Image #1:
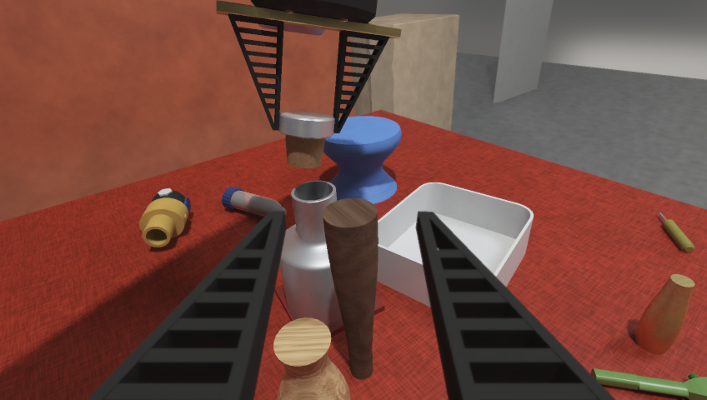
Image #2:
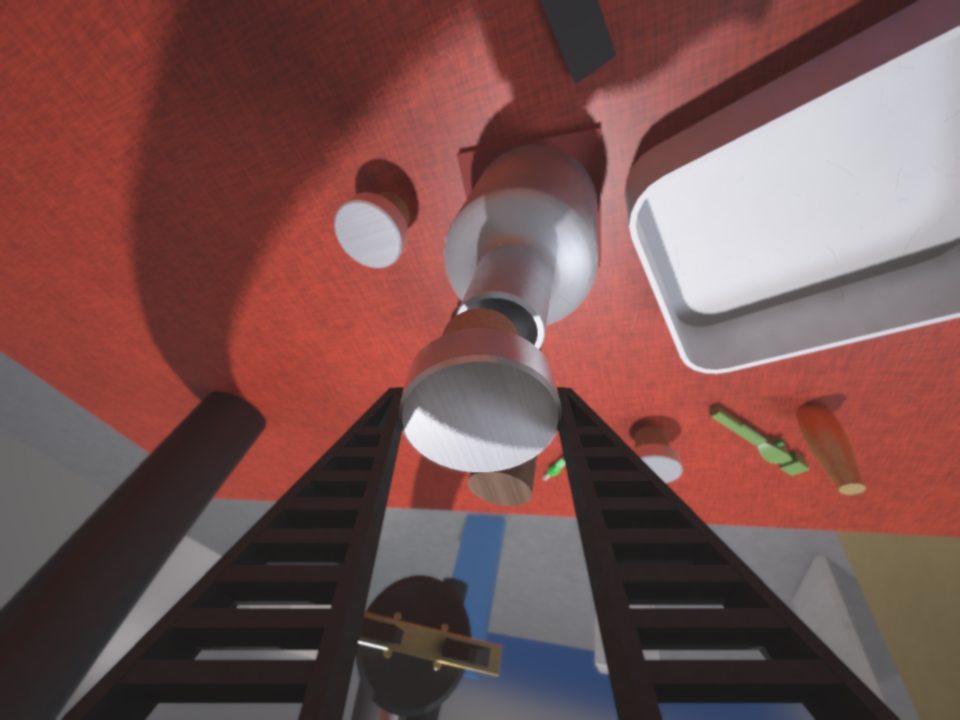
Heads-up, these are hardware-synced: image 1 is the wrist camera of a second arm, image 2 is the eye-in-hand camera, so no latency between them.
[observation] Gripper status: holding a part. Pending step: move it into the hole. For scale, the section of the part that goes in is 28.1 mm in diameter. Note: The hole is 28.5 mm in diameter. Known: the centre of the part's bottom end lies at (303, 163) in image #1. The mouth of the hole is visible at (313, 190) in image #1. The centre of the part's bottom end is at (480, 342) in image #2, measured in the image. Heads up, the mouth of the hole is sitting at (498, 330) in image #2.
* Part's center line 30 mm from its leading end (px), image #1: (306, 122)
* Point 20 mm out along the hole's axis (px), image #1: (310, 166)
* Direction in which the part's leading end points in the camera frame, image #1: [-0.10, 0.94, 0.33]
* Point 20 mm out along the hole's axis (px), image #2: (488, 368)
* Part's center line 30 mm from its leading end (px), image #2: (480, 408)
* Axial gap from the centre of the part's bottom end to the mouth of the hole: 18.5 mm
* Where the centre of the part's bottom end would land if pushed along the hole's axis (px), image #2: (491, 308)
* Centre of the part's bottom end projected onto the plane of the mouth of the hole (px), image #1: (307, 185)
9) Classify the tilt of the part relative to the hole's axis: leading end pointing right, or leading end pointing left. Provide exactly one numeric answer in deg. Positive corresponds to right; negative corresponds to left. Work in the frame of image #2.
-10
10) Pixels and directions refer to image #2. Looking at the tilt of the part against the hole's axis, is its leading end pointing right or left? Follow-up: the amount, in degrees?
Left, 10°
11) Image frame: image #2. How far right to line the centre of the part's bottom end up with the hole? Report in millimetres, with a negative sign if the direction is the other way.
4.9
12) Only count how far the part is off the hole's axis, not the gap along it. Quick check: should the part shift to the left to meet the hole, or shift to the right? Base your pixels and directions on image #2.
It should shift to the right.
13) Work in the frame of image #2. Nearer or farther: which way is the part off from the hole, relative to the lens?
Nearer
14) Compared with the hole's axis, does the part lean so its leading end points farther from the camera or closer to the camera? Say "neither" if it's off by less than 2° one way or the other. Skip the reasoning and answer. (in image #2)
Farther
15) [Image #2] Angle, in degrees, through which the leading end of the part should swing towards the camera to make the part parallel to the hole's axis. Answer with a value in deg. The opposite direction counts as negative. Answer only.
9
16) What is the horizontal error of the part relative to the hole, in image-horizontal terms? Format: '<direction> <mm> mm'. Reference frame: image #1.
left 4.3 mm
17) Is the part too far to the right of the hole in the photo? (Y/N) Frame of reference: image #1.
N
